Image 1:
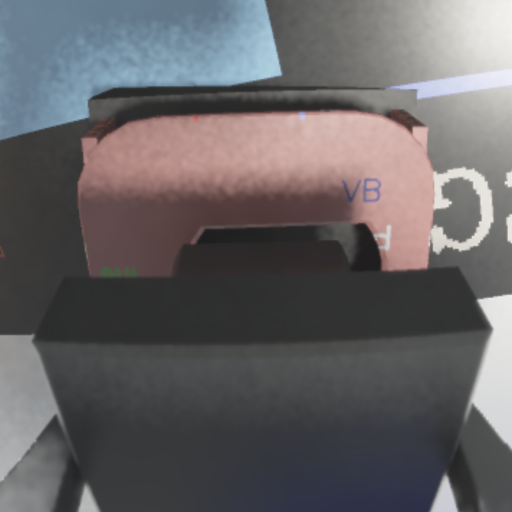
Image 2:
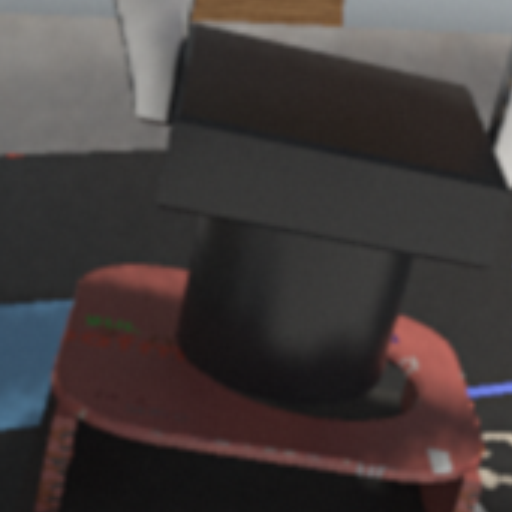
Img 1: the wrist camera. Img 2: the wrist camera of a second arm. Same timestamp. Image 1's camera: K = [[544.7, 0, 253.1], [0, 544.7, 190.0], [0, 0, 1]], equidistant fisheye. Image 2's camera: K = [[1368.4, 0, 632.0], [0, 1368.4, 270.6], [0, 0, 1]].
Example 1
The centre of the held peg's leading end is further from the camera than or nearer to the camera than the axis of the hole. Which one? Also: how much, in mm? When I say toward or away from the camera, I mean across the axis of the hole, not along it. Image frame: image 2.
Nearer, 0.3 mm
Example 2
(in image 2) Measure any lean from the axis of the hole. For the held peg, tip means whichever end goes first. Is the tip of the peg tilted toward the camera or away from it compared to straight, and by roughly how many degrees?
Away from the camera, 5°
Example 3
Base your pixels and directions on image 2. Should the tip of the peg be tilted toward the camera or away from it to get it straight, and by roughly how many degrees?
Toward the camera, 5°
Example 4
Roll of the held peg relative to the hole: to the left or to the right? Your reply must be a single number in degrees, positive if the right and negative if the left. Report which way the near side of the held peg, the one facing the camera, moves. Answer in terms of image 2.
0
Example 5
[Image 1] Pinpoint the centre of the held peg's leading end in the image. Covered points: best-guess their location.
[261, 286]
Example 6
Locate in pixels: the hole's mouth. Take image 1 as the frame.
[286, 283]
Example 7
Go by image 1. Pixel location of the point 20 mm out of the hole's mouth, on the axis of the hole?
[295, 342]
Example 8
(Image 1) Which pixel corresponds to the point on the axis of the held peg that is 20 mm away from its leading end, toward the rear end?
[263, 354]
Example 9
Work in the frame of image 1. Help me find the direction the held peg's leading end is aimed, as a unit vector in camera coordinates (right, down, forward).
[0.00, -0.42, 0.91]
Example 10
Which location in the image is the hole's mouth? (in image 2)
[308, 364]
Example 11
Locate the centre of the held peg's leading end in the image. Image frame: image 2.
[281, 349]
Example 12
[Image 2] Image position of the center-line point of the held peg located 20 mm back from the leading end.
[306, 247]
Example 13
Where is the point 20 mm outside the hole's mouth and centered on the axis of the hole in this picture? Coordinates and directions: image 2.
[335, 259]
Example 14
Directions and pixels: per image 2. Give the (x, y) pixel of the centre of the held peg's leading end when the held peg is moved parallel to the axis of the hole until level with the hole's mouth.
[279, 358]
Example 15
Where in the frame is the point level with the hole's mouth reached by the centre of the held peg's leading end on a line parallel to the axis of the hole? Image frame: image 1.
[261, 282]
